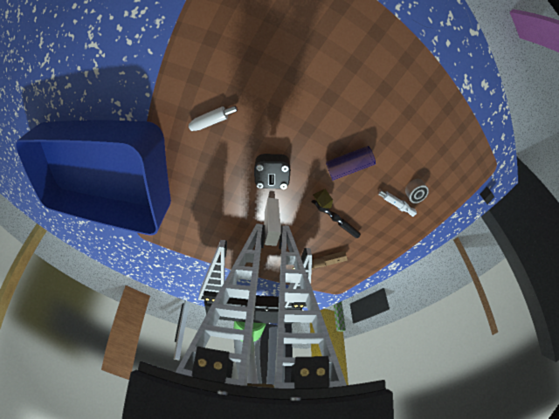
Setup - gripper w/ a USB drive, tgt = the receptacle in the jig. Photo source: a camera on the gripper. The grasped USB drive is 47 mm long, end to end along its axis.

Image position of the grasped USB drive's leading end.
(270, 195)
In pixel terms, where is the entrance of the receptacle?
(271, 179)
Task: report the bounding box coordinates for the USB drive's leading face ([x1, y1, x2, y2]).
[267, 190, 274, 201]
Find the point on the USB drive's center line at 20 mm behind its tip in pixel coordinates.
(271, 212)
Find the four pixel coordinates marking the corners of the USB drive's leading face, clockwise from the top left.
(269, 190), (274, 190), (272, 201), (267, 200)
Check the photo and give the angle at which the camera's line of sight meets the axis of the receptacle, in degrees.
36°
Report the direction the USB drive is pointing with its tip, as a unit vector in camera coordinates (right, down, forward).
[-0.03, -0.70, 0.71]
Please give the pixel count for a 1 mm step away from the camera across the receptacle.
0.9
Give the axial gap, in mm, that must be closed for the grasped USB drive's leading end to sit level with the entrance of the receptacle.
21.4 mm
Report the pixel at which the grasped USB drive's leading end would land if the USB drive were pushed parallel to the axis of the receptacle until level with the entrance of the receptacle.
(271, 181)
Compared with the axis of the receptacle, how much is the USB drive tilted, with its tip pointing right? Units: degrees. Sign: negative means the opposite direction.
-3
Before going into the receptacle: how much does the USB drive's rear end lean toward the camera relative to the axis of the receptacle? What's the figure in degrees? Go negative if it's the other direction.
-1
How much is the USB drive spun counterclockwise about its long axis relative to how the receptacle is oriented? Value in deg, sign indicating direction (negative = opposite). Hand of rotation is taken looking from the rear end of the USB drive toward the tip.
-10
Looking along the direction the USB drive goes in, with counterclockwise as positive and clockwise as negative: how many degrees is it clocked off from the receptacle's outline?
-10°
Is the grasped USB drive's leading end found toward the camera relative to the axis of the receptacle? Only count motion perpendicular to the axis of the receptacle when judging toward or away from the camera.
no
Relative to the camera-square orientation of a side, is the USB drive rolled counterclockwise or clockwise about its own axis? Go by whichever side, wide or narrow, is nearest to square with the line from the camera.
clockwise
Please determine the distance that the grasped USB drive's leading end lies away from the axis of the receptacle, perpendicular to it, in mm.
2.0 mm
